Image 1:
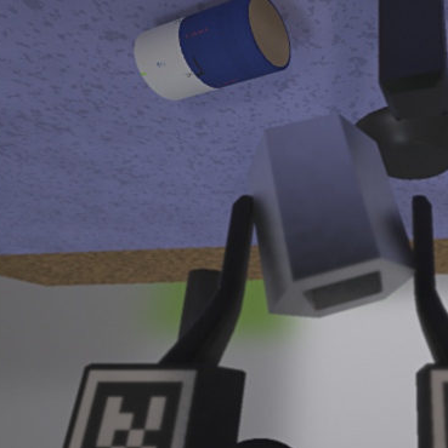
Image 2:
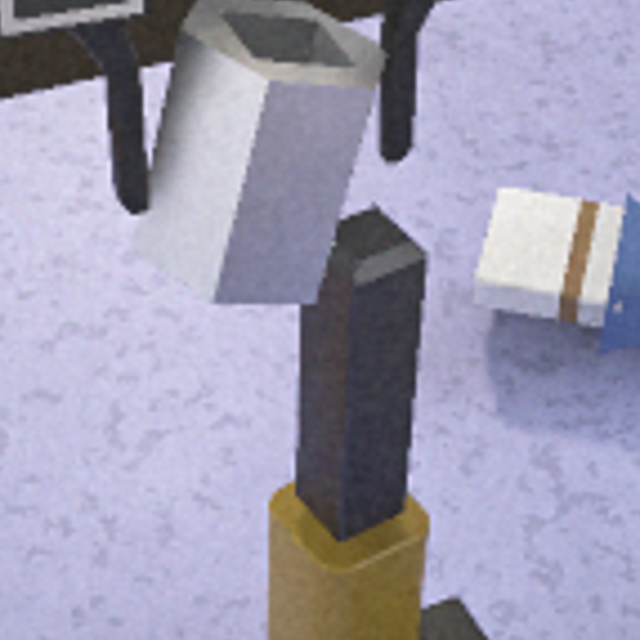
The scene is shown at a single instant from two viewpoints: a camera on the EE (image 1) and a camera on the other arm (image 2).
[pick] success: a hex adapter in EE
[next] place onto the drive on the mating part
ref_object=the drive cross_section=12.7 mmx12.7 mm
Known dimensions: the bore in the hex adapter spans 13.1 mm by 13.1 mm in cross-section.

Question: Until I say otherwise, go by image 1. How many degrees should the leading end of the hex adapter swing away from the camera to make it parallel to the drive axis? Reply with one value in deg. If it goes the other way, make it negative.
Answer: -7.0
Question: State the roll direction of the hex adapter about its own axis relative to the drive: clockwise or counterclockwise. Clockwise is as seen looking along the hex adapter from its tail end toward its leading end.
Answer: Clockwise
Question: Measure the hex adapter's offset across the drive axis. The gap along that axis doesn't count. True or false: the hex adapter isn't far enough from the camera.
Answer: False
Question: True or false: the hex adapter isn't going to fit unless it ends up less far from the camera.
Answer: True
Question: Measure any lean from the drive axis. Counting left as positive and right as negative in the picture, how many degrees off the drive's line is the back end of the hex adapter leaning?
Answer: -15.0°
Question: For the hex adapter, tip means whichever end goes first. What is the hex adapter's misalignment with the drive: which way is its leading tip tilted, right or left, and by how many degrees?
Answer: Left, 15.0 degrees
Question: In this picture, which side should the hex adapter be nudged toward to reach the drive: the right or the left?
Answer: It should be nudged toward the right.
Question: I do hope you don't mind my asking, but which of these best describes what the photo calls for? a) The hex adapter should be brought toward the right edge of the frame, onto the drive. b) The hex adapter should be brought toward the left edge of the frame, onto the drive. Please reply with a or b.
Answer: a
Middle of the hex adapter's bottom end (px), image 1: (312, 156)
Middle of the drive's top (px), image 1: (417, 104)
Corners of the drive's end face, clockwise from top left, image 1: (384, 92), (440, 83), (447, 115), (396, 122)
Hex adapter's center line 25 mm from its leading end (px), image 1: (339, 267)
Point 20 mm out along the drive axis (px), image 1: (421, 198)
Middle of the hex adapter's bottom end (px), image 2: (232, 255)
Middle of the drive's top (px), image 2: (366, 233)
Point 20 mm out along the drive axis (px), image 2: (373, 110)
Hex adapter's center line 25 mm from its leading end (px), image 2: (278, 74)
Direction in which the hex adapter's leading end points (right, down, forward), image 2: [-0.27, 0.81, 0.52]
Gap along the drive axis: 7.2 mm
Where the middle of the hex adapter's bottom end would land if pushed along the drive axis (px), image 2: (232, 299)
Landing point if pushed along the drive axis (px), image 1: (314, 126)
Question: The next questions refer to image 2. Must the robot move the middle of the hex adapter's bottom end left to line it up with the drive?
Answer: No
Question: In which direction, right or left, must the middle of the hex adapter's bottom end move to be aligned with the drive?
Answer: Right
